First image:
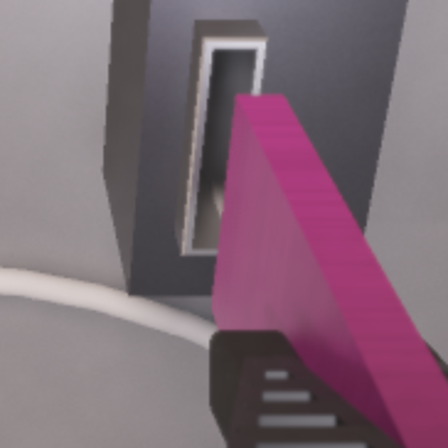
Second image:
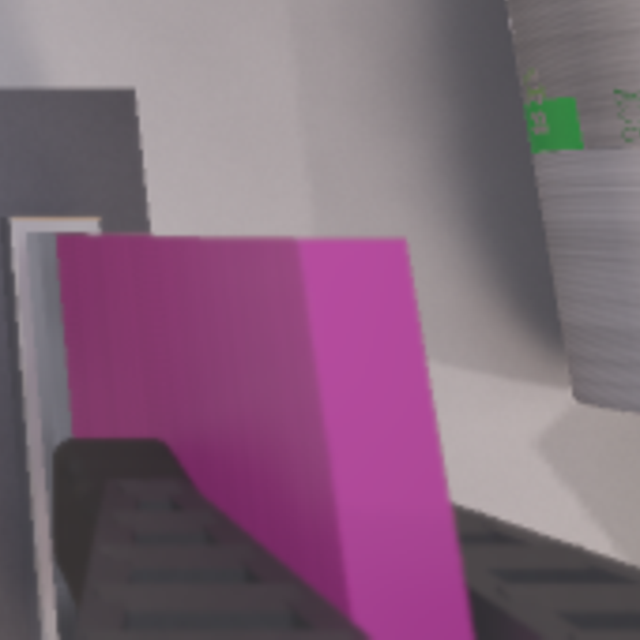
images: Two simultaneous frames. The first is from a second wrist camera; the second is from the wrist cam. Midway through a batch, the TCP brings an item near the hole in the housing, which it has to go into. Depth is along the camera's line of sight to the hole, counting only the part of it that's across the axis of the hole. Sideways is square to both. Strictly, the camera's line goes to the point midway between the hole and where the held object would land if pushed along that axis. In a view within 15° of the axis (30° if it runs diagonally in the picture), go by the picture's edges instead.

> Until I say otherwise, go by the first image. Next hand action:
It's lined up and straight, so guide it straight in.
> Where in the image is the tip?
(244,205)
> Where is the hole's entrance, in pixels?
(223,153)
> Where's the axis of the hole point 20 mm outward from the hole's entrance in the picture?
(259,241)
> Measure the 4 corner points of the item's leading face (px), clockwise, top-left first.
(235,94), (282,94), (253,306), (210,306)
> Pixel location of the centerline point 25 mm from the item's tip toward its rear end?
(301,341)
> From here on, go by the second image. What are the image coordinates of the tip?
(107,444)
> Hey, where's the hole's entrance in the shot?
(74,427)
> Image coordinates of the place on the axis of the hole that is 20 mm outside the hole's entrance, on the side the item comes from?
(130,456)
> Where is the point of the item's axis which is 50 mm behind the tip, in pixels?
(326,559)
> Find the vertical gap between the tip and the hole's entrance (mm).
12 mm
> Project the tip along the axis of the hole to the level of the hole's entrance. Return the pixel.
(74,427)
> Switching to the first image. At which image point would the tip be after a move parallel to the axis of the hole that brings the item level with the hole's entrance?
(223,153)
